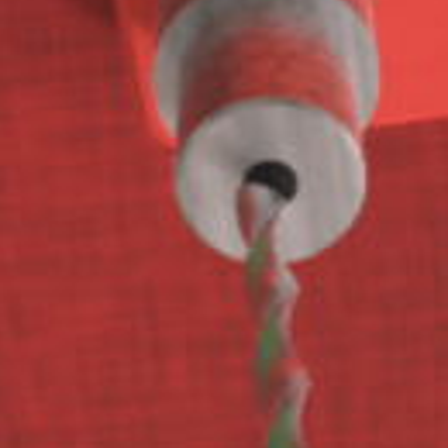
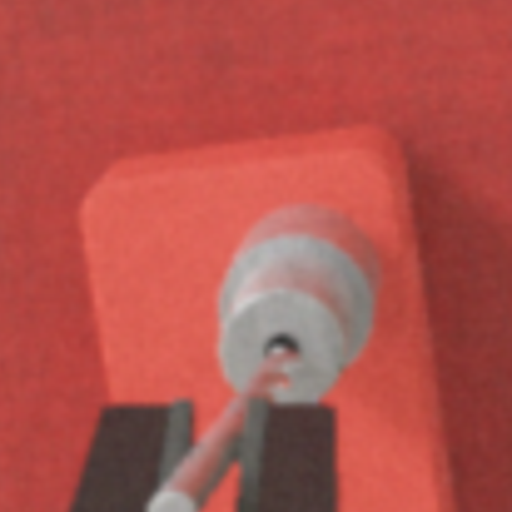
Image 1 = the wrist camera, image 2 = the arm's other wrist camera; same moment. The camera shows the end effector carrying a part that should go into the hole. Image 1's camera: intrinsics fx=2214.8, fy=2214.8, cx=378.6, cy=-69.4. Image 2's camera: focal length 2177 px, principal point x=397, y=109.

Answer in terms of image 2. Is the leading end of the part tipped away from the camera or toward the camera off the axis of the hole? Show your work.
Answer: If it were straight, the part would be seen about 17° from end-on
It's seen about 14° from end-on
Its rear end leans 17 - 14 = 3° toward the camera, so its leading end points away from the camera
=> Away
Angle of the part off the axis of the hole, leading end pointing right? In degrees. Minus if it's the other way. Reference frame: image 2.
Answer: 4
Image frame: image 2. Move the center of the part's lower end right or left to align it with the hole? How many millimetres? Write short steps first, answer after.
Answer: Leading end at x=287, y=358, hole at x=282, y=351
Gap along the axis ≈ 1.8 mm
Pushed straight in, it lands at x=288, y=353
Its miss has a component of 7.0 px right
Scale that way ≈ 9.58 px/mm
Offset = 7.0 / 9.58 = 0.7 mm
=> Left, 0.7 mm
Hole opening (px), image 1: x=270, y=185
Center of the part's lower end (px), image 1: x=260, y=196
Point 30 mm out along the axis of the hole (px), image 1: x=279, y=446
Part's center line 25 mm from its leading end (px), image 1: x=287, y=440
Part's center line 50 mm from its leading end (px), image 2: x=197, y=480
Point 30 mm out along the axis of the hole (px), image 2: x=250, y=445
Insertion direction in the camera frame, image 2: [0.04, -0.17, 0.98]
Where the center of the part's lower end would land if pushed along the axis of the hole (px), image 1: x=259, y=183
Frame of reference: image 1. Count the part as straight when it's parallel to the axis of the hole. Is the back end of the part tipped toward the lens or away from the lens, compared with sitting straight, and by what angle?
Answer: Away from the lens, 5°
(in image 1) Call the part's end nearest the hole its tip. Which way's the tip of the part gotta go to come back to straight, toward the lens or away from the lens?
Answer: Away
